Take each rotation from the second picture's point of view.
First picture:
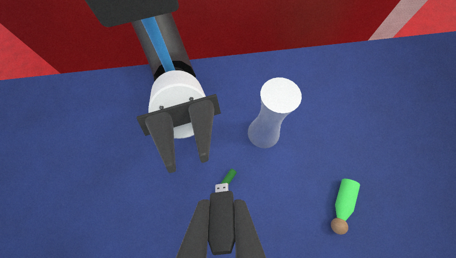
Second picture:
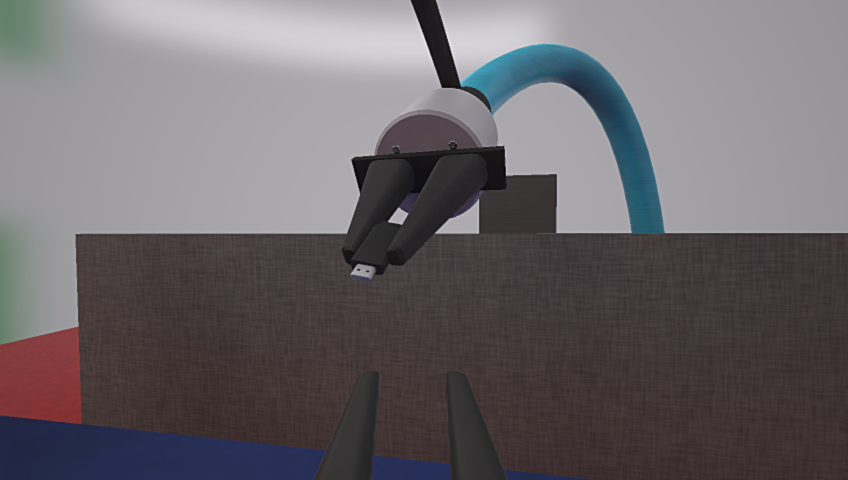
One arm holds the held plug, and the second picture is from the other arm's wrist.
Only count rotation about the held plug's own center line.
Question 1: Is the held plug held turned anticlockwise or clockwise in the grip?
clockwise
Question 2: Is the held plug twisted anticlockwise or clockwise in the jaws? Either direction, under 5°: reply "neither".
clockwise
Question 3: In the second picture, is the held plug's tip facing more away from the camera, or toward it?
toward
